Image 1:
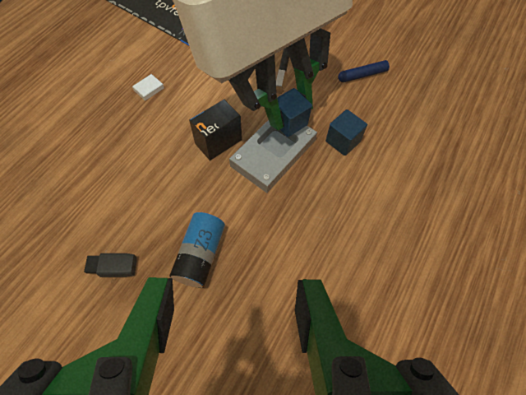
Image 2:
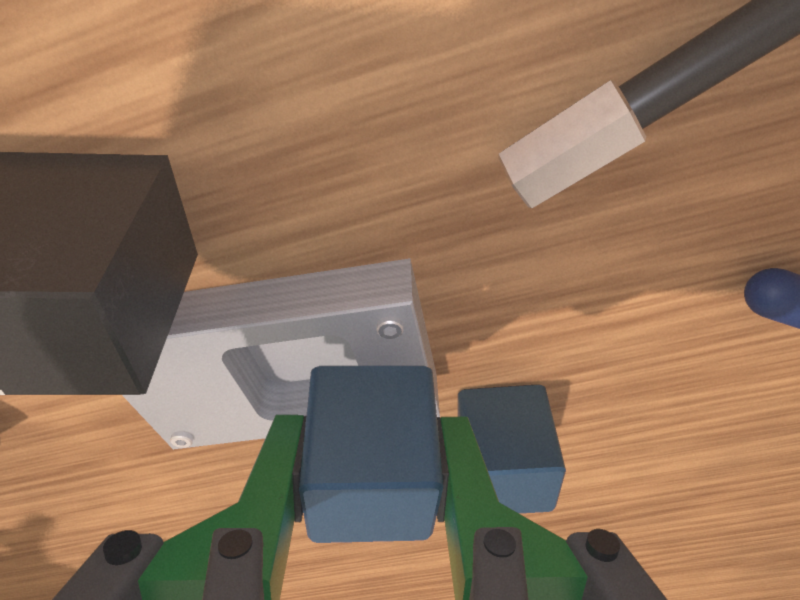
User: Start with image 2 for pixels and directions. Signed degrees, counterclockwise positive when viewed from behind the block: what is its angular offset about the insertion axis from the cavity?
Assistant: -13
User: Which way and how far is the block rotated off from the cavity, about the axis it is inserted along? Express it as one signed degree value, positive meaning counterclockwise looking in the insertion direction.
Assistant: -13°
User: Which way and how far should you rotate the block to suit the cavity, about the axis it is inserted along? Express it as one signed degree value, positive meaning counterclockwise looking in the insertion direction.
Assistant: +13°
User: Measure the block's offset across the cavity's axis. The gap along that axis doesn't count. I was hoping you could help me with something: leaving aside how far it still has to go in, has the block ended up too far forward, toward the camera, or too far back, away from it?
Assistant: forward
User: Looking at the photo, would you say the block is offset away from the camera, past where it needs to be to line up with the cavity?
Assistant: No
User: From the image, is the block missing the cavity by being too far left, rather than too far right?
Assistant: No
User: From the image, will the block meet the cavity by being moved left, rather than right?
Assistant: Yes
